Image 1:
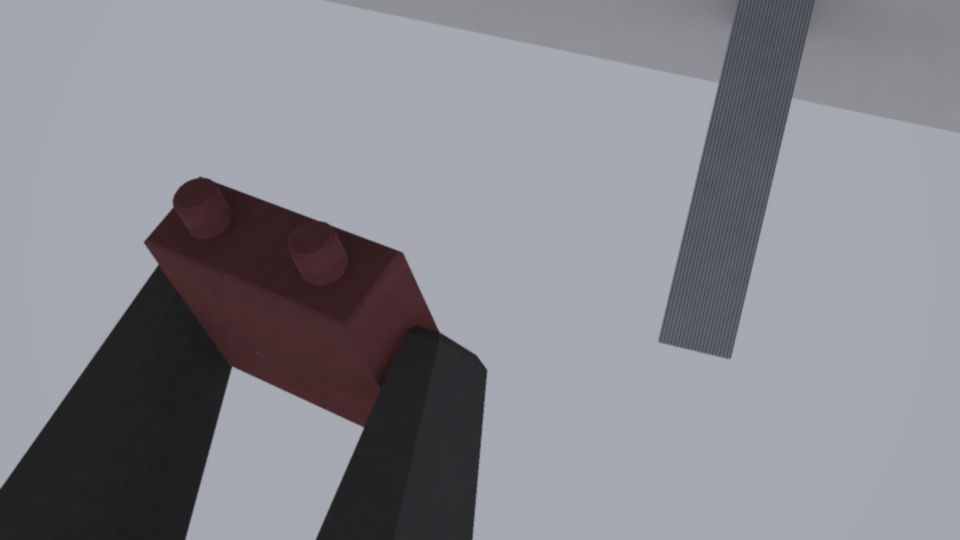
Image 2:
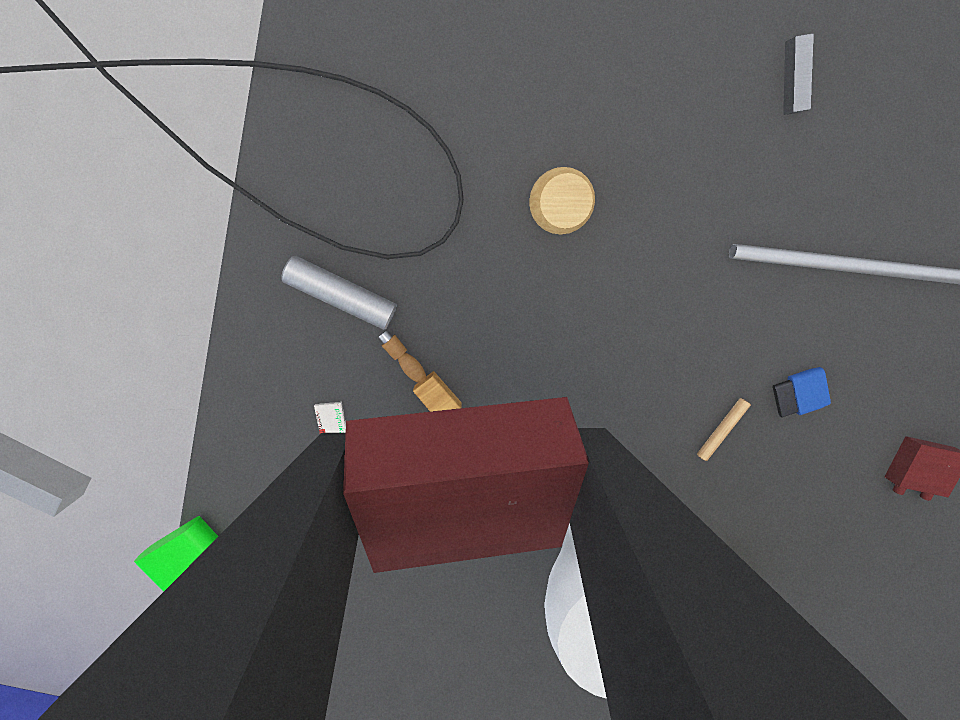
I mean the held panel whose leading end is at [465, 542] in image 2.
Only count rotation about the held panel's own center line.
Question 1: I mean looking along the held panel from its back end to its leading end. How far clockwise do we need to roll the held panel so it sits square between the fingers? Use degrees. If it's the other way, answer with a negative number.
6
